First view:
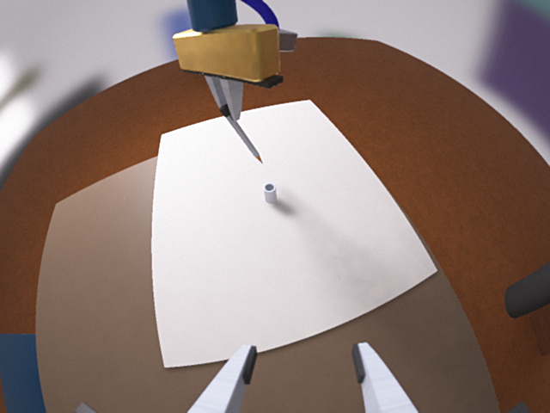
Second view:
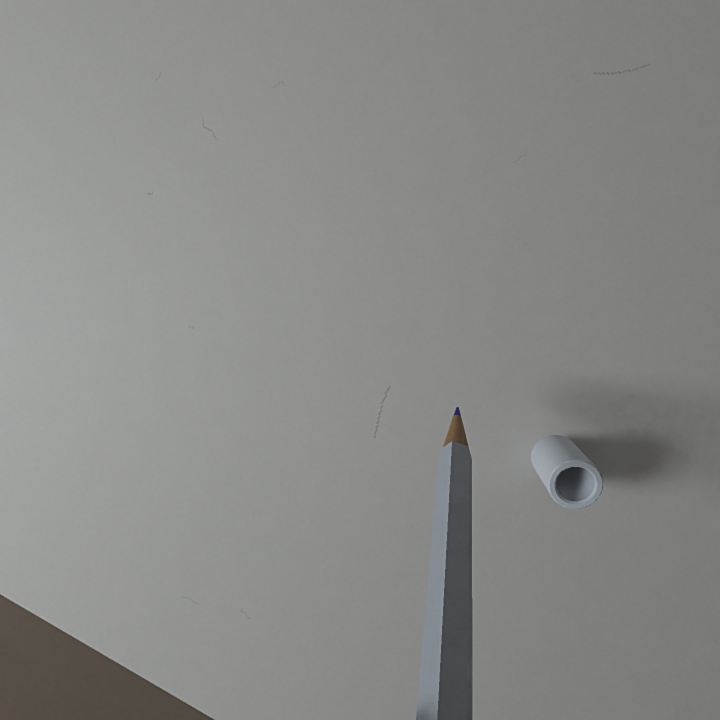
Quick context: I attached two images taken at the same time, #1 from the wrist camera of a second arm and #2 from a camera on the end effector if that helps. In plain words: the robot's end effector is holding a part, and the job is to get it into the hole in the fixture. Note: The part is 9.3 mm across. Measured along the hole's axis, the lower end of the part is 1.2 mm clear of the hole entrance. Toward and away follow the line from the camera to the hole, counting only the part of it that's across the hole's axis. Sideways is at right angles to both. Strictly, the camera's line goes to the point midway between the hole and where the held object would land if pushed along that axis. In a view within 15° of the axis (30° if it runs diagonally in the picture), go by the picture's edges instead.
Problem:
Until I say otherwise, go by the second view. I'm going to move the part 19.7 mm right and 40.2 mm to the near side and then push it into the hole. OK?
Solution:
Not yet. That move goes the wrong way. Swing the part's back end 14° right and 15° to the near side, pivoting on its leading end. Shift the part 19.7 mm right and 40.2 mm to the far side. Then push it straight in.
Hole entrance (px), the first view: [269, 187]
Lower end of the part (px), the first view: [262, 163]
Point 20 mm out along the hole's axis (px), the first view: [268, 176]
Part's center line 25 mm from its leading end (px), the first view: [255, 153]
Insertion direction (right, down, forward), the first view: [0.05, 0.58, 0.81]
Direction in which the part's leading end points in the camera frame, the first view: [0.34, 0.39, 0.86]
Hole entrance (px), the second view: [575, 485]
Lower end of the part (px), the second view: [457, 408]
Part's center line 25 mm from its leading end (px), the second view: [455, 461]
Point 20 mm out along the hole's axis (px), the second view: [599, 515]
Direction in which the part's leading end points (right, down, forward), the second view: [0.19, -0.49, 0.85]
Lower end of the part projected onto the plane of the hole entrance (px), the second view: [457, 407]
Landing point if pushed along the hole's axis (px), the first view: [262, 164]
